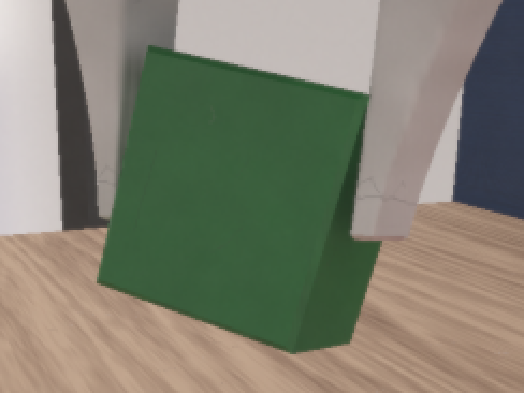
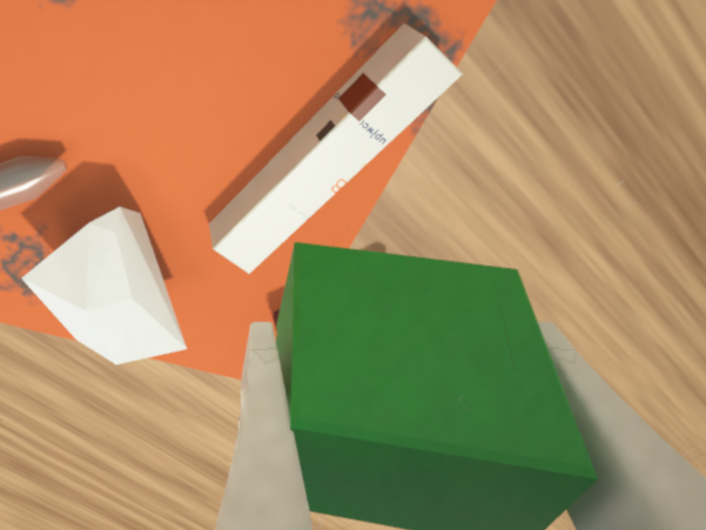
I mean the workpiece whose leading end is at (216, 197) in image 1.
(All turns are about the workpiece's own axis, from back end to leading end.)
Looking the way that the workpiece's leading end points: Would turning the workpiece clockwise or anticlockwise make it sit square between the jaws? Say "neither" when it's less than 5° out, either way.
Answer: Clockwise

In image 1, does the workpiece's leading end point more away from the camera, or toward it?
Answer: Toward

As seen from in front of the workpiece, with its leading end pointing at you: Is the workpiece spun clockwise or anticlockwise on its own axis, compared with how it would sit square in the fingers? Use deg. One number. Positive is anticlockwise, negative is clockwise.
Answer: -11
